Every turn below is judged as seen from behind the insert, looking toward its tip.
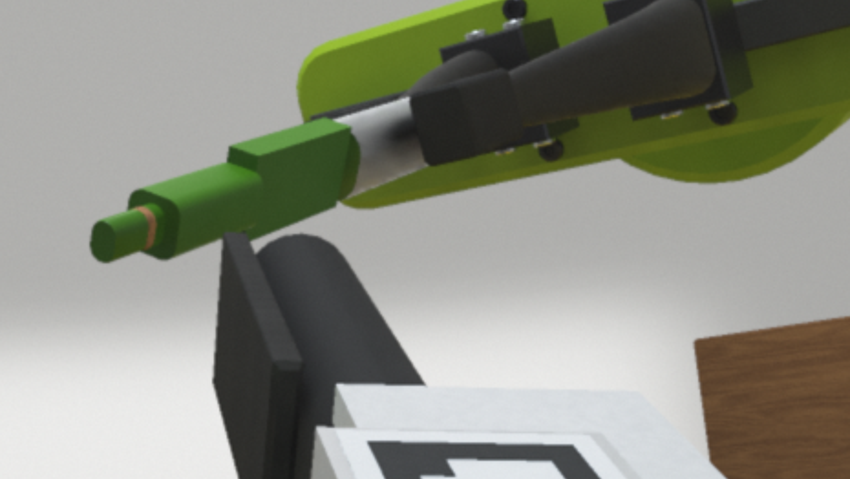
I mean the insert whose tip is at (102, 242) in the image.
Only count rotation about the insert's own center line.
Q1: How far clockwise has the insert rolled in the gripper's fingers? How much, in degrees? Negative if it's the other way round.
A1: -29
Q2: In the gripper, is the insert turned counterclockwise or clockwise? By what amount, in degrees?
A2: counterclockwise, 29°
